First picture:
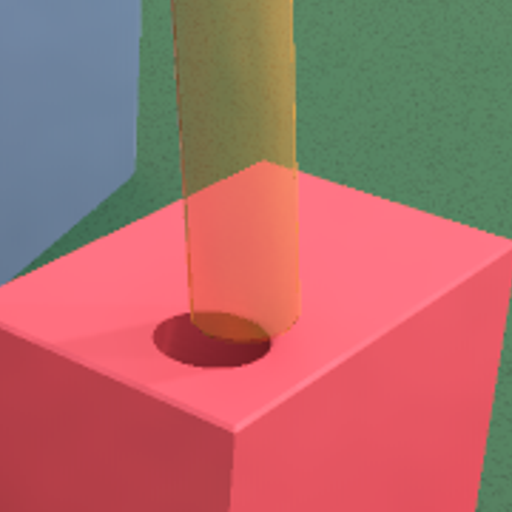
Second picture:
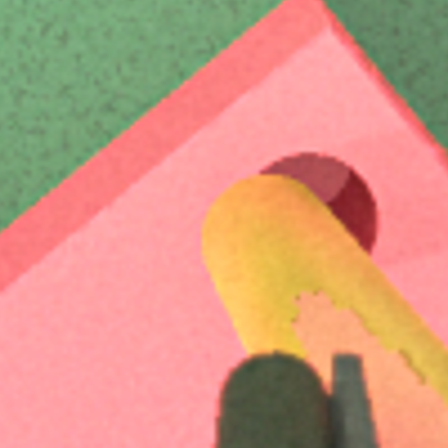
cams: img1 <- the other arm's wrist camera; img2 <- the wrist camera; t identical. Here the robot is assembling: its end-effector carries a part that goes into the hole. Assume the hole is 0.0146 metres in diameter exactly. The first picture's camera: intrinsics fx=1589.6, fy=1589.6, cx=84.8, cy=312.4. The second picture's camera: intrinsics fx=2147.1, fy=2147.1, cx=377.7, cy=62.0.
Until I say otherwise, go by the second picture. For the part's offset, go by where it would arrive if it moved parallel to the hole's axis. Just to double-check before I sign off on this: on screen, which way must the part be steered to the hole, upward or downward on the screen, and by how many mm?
Upward, 1 mm
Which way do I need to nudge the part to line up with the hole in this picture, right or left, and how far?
Right, 4 mm
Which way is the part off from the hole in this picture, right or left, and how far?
Left, 4 mm
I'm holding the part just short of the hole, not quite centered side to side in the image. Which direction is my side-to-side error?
Leftward.
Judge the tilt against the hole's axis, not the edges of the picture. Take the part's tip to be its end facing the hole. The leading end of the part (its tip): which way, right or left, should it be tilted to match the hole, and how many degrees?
Right, 5.9°
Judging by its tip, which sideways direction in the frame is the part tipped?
Left
